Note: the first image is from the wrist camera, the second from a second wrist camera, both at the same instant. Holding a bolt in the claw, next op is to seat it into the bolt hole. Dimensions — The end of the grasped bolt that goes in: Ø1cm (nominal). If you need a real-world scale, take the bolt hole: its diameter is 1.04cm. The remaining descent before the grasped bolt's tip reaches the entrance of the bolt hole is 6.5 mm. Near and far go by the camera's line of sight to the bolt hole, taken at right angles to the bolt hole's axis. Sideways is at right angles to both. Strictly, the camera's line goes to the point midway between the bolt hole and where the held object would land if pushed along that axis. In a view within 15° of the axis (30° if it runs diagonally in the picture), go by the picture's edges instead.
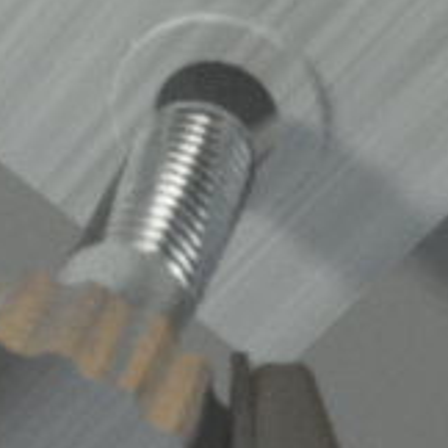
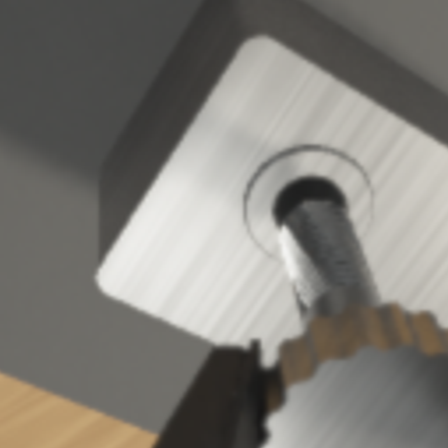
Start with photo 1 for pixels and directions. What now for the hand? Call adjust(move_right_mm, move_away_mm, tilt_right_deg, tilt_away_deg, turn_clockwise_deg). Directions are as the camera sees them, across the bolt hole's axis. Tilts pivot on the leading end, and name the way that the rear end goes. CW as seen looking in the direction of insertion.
adjust(0.0, 0.0, 0, 0, 0)
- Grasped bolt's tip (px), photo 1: (197, 156)
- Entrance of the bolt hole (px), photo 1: (216, 120)
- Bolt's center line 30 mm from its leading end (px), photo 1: (91, 364)
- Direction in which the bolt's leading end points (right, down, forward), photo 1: [0.24, -0.55, 0.80]
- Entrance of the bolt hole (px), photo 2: (310, 210)
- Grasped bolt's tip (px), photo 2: (317, 232)
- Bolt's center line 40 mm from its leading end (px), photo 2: (371, 409)
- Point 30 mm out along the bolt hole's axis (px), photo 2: (346, 326)
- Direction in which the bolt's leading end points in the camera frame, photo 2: [-0.24, -0.55, 0.80]
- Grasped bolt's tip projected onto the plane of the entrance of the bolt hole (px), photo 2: (310, 210)
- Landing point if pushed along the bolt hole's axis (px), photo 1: (216, 119)

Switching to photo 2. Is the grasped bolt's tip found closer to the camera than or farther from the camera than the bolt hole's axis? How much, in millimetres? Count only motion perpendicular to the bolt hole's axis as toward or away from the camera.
0.0 mm

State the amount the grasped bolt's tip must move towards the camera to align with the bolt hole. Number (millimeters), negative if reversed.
0.0
